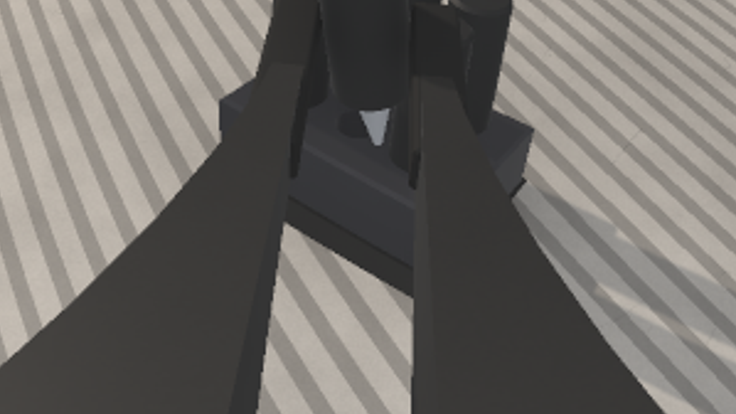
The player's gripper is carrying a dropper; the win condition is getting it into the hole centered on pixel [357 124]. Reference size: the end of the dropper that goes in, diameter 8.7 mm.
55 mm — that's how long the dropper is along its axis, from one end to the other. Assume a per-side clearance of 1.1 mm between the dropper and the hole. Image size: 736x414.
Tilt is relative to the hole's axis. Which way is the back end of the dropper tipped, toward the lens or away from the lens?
Toward the lens

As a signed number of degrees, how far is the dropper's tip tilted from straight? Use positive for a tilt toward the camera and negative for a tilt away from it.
-11°

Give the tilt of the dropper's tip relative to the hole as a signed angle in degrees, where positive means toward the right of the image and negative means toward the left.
+8°

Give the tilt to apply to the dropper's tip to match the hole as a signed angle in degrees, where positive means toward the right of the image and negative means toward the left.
-8°

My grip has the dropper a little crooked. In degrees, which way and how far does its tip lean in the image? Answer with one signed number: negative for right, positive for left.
-8°

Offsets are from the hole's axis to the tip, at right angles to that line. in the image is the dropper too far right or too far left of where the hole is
too far right

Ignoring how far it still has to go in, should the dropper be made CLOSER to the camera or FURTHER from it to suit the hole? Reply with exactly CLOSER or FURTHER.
FURTHER

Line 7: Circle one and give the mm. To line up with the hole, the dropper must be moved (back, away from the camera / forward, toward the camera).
Back, away from the camera, 35.6 mm
